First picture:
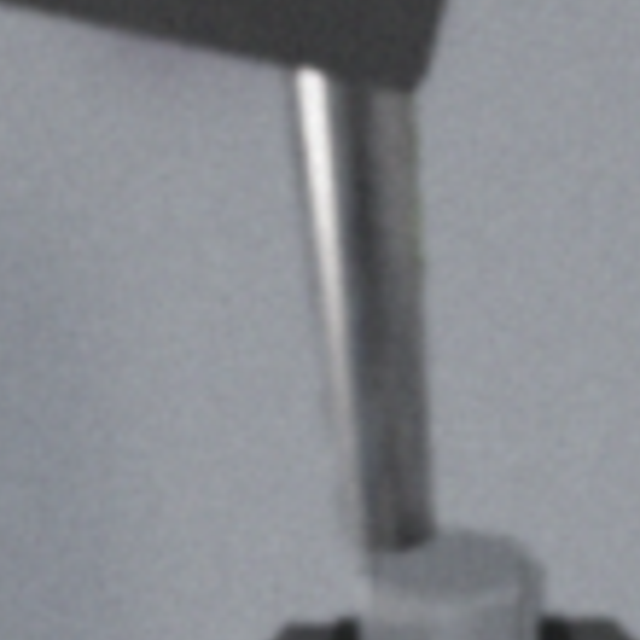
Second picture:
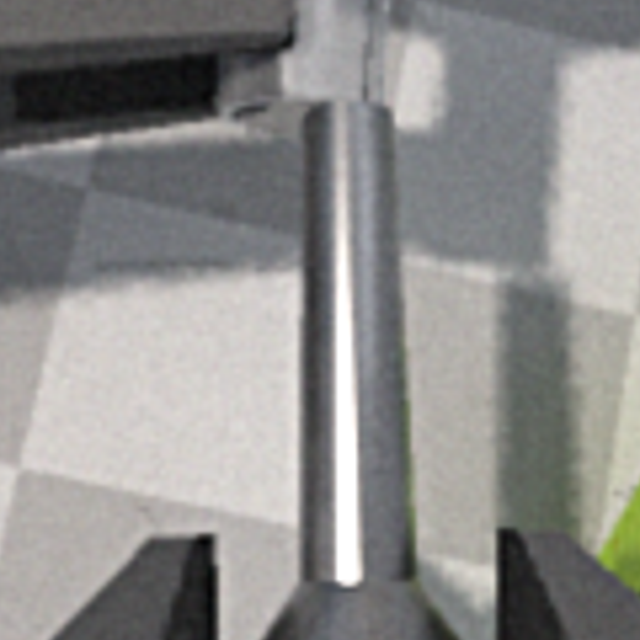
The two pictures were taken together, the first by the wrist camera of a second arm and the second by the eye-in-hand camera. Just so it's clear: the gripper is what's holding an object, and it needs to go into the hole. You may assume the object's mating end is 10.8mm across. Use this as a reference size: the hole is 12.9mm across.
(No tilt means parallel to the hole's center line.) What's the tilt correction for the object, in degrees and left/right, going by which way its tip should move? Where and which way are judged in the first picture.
4° left
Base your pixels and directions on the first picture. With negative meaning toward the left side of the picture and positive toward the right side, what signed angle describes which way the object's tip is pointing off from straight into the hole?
+4°
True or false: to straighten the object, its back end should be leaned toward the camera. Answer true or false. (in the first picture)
true
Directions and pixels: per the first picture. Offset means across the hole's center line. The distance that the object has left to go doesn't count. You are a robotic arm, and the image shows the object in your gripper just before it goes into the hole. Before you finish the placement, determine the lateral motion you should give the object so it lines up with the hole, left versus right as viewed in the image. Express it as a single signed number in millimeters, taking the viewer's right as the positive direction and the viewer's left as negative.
+5 mm
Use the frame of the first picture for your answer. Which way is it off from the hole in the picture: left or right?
Left
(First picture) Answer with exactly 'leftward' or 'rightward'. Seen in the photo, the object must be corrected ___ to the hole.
rightward
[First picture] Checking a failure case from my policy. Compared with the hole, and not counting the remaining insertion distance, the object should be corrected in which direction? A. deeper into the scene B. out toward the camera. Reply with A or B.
B
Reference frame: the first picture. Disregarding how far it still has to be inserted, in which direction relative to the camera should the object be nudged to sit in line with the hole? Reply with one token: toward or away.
toward
